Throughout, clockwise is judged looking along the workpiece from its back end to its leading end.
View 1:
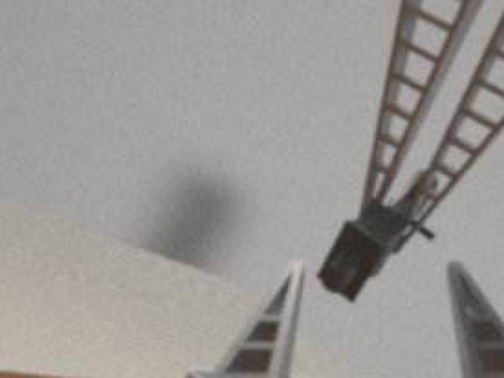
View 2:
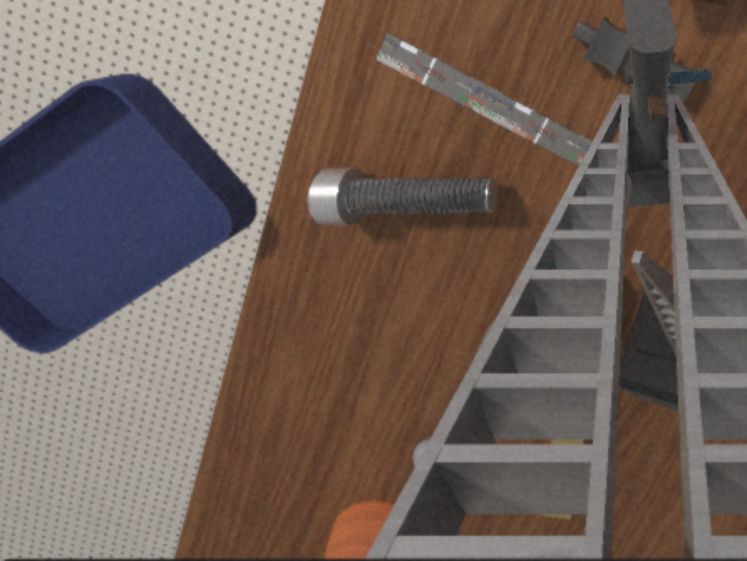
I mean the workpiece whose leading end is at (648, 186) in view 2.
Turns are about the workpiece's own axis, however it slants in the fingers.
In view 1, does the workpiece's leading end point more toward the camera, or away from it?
Toward

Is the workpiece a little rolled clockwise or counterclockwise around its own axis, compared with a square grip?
Counterclockwise

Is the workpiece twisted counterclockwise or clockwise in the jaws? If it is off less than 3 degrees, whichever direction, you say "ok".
Counterclockwise
